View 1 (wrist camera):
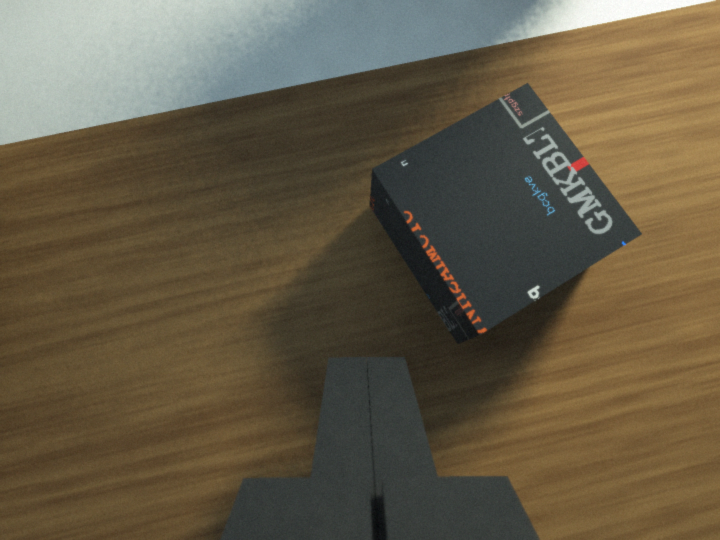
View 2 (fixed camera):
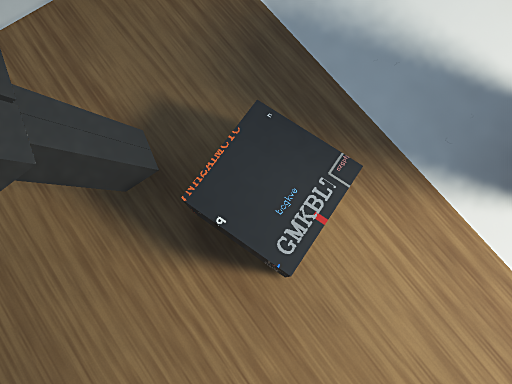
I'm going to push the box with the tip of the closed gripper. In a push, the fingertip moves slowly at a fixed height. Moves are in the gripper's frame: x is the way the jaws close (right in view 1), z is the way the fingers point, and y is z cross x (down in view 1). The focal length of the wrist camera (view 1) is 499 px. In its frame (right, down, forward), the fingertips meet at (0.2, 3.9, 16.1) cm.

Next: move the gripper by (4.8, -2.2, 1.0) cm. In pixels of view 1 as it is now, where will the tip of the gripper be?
(508, 315)

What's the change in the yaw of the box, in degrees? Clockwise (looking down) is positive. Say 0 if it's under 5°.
-30
